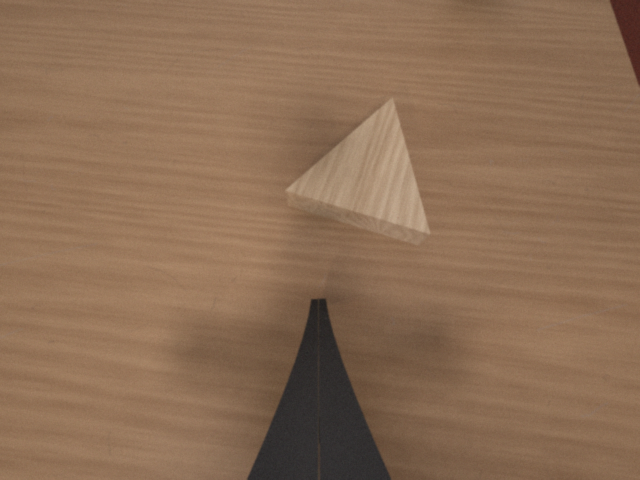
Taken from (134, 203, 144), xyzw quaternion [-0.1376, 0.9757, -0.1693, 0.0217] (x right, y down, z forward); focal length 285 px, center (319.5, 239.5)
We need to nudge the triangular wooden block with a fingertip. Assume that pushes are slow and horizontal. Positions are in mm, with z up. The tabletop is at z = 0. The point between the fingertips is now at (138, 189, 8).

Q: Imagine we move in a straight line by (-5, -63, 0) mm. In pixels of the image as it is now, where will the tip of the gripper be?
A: (359, 194)

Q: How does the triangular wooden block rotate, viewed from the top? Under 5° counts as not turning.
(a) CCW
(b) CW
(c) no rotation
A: c
